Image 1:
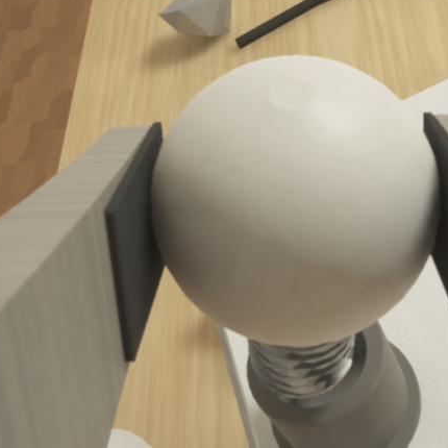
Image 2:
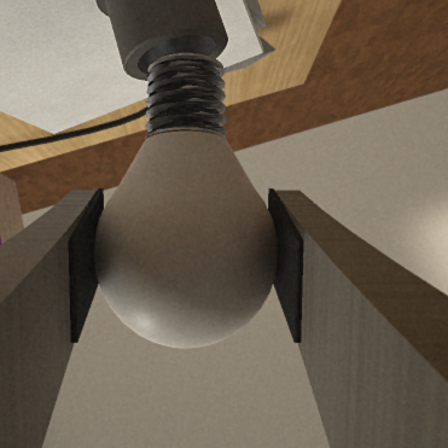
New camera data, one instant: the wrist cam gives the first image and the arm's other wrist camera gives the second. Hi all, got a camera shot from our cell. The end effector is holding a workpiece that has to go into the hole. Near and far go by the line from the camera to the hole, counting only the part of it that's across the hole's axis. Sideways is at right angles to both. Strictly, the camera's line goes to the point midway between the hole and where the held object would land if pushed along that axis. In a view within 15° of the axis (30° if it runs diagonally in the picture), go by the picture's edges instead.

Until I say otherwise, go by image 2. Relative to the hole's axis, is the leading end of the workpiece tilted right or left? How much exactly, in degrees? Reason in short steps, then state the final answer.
Leading end at x=185, y=67
50 mm back along its center line: x=185, y=316
If it were straight, that would be at x=262, y=305
The difference has a component of 76.0 px left
At about 5.43 px/mm, that's 76.0 / 5.43 = 14.0 mm
Its back end leans asin(14.0 / 50) = 16° that way, so its leading end points right
Answer: right, 16 degrees
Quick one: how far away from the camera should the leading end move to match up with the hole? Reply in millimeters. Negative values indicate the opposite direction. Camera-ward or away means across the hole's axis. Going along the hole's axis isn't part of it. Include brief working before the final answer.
Image 2: leading end at x=185, y=67, hole at x=176, y=56
Image 1: leading end at x=301, y=351, hole at x=314, y=355
Let g be the gap along the axis, d the offset away from image 2's camera, and s the offset to the right in image 2
s ≈ 1.1 mm
In image 2 it looks 2.9 mm out along the axis: 0.91 g + 0.42 d = 2.9
In image 1 it looks 1.5 mm out along the axis: 0.52 g + 0.8 d + 0.28 s = 1.5
Solving: g = 3.6 mm, d = -0.8 mm
Answer: 0.8
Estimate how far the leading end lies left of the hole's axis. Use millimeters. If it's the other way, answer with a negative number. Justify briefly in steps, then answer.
Leading end at x=185, y=67, hole at x=176, y=56
Gap along the axis ≈ 3.6 mm
Pushed straight in, it lands at x=181, y=53
Its miss has a component of 5.2 px right
Scale that way ≈ 4.57 px/mm
Offset = 5.2 / 4.57 = 1.1 mm
Answer: -1.1
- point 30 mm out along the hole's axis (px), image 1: x=250, y=254
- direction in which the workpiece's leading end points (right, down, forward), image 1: [0.02, 0.67, 0.74]
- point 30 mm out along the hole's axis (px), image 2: x=218, y=186
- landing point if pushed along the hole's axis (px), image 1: x=308, y=361
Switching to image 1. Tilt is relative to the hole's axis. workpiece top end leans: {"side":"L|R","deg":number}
{"side":"R","deg":15}
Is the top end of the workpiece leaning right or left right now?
Right
